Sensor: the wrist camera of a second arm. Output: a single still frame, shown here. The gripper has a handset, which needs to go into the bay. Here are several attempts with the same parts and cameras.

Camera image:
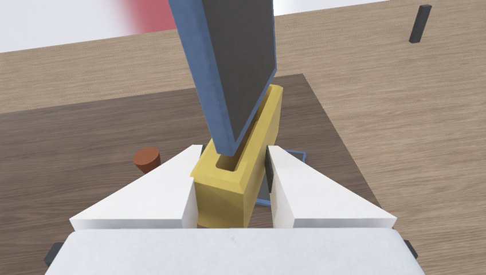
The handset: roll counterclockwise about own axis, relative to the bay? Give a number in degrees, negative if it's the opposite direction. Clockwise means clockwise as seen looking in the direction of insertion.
-4
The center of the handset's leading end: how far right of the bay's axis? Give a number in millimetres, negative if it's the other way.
+1
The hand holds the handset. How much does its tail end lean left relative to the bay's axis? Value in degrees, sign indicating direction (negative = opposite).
+8
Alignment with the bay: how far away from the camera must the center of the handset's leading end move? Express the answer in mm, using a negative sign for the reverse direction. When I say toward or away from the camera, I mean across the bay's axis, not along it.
-3
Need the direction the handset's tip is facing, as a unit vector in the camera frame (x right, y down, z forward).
[0.14, 0.71, 0.69]

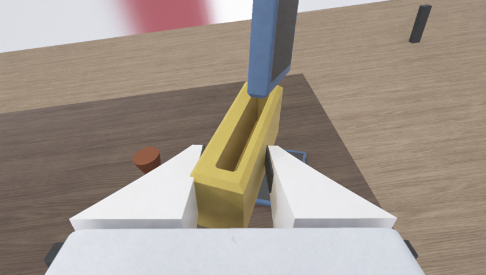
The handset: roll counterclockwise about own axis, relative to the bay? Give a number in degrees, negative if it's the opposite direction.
0
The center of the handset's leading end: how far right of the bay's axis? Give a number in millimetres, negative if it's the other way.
+10
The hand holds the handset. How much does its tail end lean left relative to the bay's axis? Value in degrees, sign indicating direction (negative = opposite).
-2
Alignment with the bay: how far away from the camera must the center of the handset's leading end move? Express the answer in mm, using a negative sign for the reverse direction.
-8
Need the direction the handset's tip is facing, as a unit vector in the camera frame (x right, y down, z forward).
[-0.05, 0.91, 0.40]

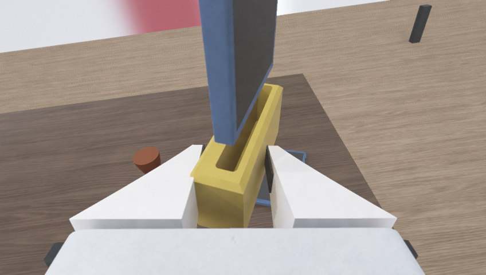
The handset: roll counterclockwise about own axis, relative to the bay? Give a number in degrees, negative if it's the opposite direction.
0
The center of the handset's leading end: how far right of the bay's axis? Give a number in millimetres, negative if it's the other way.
0
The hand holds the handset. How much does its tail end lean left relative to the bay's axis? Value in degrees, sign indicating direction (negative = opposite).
0
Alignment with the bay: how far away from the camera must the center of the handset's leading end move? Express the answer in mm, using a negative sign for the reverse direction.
0
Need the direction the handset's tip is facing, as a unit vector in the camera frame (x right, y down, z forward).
[0.01, 0.74, 0.67]

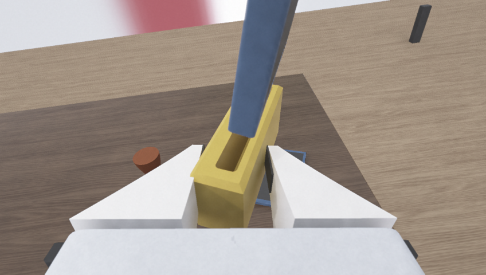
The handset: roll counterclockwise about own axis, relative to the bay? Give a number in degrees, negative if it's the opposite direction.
+3
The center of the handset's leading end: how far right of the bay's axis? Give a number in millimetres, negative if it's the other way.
+5
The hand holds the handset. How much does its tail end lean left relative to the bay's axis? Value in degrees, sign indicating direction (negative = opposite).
-9
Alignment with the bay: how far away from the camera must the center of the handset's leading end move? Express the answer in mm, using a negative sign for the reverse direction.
+13
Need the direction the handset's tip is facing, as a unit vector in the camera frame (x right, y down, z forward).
[-0.15, 0.69, 0.70]

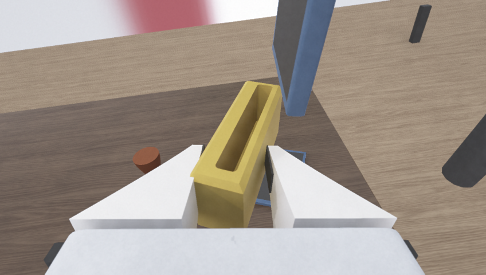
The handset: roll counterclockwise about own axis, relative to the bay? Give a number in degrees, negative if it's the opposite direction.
+18
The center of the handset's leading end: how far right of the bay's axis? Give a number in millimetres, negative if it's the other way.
+15
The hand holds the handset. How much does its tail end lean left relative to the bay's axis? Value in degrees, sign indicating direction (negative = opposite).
-3
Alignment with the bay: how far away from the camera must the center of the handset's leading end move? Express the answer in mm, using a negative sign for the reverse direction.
-19
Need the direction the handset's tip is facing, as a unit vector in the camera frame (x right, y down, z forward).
[-0.05, 0.73, 0.68]

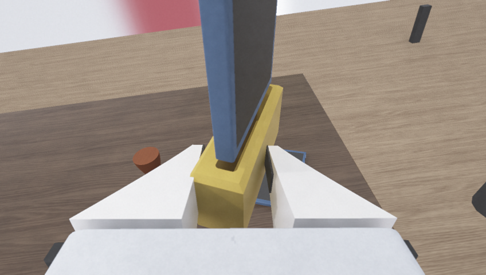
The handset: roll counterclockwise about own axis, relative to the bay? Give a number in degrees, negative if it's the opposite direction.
0
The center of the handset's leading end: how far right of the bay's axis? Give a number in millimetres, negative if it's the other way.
0
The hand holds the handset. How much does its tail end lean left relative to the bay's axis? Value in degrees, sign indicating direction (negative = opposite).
0
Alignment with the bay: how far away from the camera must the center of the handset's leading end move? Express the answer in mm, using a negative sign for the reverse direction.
0
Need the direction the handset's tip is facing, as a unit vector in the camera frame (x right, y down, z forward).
[0.00, 0.75, 0.67]
